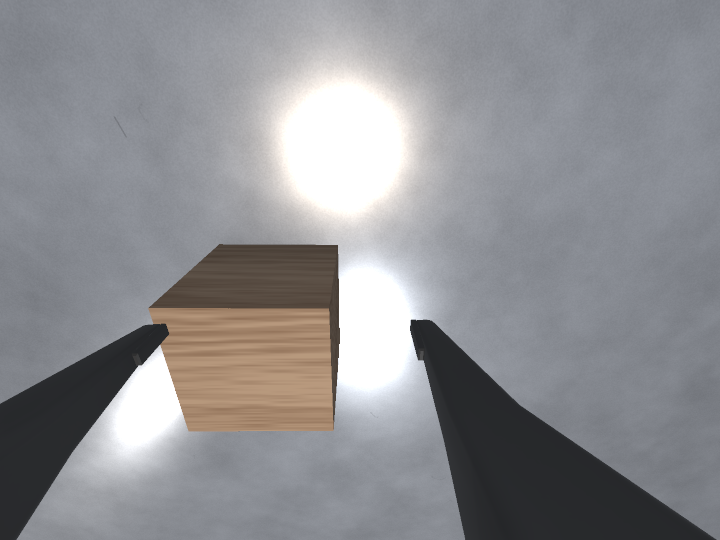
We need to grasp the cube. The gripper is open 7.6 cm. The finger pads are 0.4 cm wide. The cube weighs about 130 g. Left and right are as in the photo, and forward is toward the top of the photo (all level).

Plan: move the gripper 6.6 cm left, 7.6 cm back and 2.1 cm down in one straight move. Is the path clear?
No

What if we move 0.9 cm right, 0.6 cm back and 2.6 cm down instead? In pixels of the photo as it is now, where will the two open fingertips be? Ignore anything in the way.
(230, 300) and (420, 297)

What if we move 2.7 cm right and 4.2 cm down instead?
(282, 270) and (455, 267)

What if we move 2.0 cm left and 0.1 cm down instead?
(106, 326) and (346, 322)

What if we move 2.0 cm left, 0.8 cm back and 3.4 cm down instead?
(169, 295) and (349, 292)

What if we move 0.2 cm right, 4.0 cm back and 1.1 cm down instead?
(214, 395) and (404, 391)

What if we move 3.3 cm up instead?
(85, 419) and (434, 413)
